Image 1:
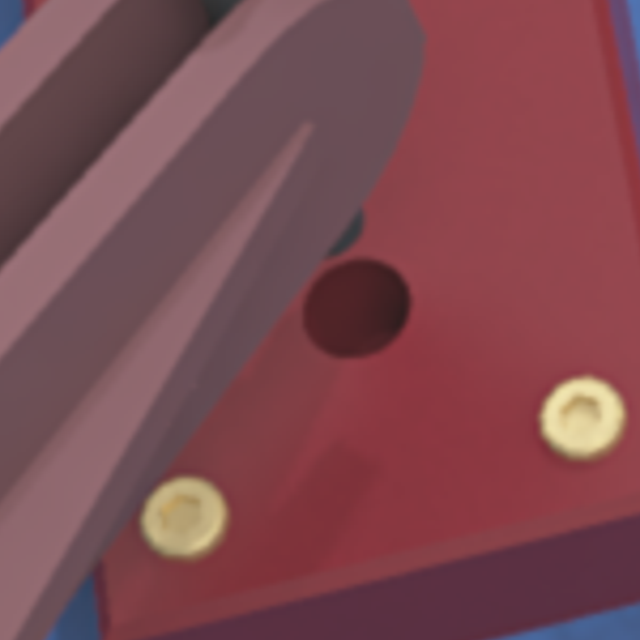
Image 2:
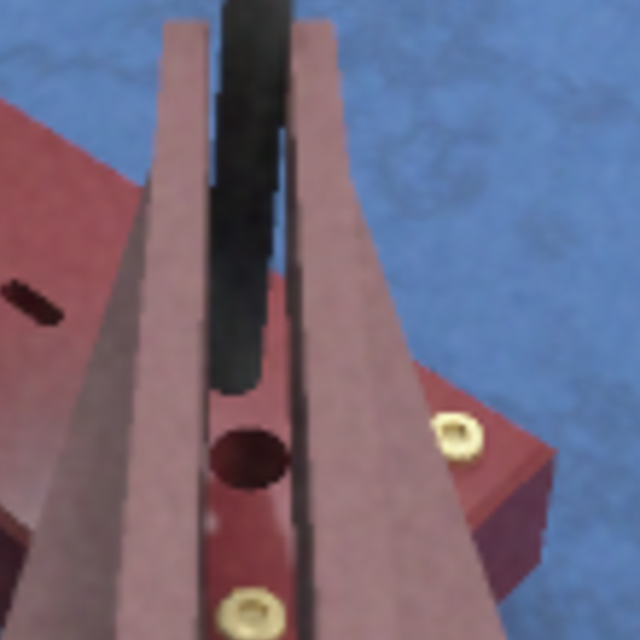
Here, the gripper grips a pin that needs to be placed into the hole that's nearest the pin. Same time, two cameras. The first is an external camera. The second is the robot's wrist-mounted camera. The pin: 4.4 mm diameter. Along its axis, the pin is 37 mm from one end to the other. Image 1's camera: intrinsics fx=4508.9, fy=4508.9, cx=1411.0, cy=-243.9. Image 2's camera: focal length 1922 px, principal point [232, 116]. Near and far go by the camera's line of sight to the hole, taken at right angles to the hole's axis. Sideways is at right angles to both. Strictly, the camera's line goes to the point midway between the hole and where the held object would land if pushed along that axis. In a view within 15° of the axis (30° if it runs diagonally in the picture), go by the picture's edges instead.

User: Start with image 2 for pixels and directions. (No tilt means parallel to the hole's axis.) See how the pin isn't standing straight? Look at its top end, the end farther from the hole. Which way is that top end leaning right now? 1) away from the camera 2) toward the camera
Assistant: 1
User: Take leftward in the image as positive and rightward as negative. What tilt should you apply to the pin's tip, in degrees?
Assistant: -3°
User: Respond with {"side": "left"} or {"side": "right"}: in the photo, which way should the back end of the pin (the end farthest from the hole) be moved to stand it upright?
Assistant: {"side": "left"}
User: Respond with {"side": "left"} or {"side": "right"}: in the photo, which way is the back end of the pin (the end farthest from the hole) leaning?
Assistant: {"side": "right"}
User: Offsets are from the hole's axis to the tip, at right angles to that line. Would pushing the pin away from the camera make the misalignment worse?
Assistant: Yes
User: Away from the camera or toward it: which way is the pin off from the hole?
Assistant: away
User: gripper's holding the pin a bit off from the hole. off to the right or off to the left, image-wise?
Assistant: to the left
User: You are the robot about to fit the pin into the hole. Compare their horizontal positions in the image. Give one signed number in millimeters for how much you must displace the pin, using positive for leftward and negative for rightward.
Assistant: -1.4 mm
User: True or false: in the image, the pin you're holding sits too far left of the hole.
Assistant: True
